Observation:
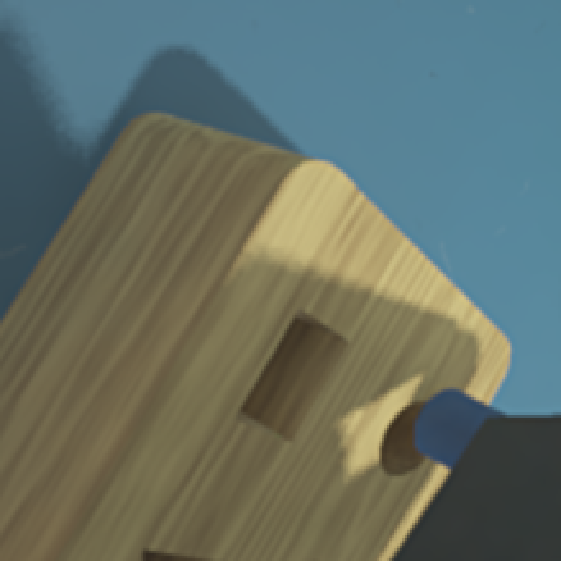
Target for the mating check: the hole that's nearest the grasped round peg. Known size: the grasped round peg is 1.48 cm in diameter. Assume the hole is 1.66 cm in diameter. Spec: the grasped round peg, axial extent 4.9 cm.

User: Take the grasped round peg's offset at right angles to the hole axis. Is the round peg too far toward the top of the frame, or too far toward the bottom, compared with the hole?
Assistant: Too far toward the top
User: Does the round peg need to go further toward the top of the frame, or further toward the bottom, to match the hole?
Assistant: Further toward the bottom
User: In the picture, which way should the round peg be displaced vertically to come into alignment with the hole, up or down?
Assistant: Down
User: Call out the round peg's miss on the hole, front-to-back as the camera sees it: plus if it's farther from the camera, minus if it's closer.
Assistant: +1.5 mm
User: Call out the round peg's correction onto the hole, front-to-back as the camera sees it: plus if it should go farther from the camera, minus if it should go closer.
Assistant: -1.5 mm
